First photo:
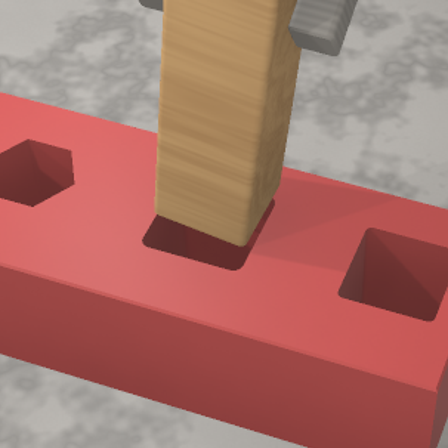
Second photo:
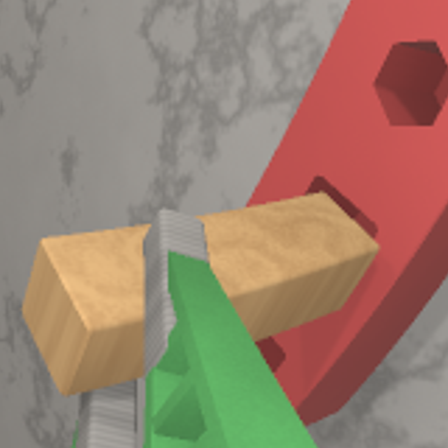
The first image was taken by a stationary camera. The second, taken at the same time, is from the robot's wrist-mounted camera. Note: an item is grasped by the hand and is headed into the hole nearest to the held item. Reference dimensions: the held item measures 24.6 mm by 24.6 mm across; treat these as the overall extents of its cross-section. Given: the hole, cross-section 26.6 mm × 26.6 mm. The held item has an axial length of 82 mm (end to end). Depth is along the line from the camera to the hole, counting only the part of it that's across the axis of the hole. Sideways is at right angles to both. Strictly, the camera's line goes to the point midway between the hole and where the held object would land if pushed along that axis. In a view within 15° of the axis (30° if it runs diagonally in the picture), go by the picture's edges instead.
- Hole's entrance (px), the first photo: [209, 221]
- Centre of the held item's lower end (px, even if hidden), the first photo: [217, 198]
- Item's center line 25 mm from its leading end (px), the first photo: [225, 127]
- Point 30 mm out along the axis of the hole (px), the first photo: [202, 131]
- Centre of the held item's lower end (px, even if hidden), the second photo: [332, 250]
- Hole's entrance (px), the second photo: [325, 236]
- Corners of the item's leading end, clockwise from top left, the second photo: [323, 192], [379, 246], [340, 307], [290, 253]
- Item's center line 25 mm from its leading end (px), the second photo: [266, 270]
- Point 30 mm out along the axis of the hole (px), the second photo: [251, 247]
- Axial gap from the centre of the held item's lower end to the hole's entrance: 3 mm
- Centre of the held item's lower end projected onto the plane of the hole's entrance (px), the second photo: [338, 249]
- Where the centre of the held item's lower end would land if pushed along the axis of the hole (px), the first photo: [218, 205]

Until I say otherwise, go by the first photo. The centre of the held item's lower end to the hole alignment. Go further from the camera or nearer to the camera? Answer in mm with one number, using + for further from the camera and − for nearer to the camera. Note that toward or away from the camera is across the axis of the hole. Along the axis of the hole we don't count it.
-5

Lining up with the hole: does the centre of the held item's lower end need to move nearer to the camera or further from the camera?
Nearer

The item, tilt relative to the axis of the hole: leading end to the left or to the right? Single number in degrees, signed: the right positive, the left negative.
-7

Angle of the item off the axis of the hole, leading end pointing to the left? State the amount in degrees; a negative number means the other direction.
7

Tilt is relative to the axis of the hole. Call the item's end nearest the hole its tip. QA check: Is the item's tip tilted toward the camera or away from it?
The tip is tilted 3° away from the camera.

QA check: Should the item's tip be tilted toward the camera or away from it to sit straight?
The tip should be tilted 3° toward the camera.

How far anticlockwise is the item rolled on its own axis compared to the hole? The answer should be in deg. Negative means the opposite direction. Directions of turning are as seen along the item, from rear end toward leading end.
-1

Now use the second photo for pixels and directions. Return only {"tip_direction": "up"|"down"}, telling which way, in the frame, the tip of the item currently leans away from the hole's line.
{"tip_direction": "up"}

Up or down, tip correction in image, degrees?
Down 5°
